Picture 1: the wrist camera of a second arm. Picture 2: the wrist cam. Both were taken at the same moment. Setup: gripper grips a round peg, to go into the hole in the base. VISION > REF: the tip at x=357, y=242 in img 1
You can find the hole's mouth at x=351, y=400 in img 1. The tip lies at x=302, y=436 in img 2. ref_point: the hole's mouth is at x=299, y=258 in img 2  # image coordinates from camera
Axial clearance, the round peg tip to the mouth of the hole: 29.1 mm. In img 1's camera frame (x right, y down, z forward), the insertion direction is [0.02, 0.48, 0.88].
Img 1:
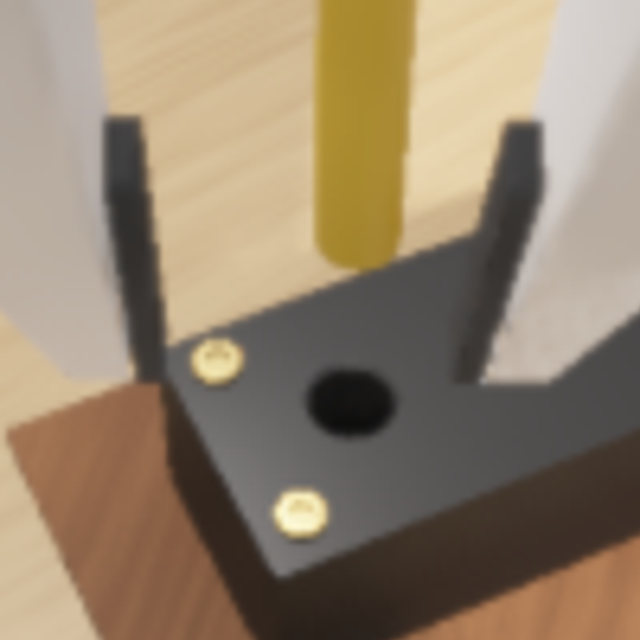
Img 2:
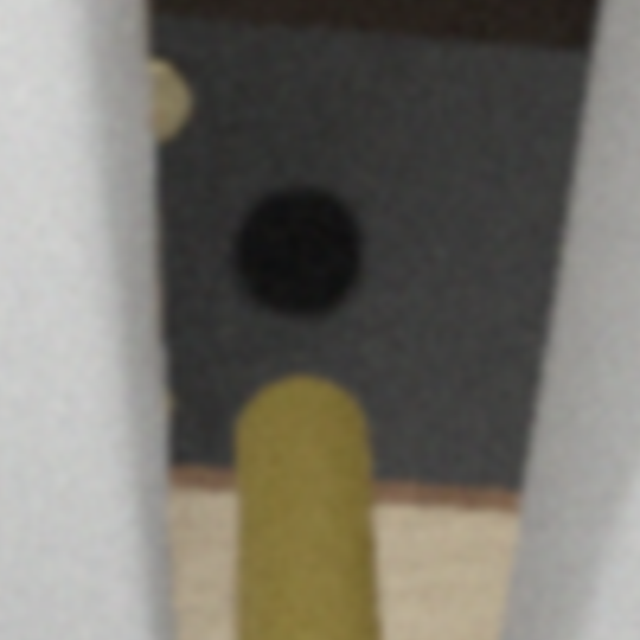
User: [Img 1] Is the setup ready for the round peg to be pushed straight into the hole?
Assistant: Yes. It's lined up and straight, so guide it straight in.
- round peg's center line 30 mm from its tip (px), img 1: x=365, y=32
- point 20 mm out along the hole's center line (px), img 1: x=356, y=294
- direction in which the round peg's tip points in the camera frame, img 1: [0.02, 0.48, 0.88]
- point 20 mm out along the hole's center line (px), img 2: x=304, y=374
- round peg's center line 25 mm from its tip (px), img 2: x=308, y=626
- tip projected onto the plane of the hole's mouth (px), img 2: x=296, y=260
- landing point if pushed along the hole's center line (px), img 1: x=349, y=402
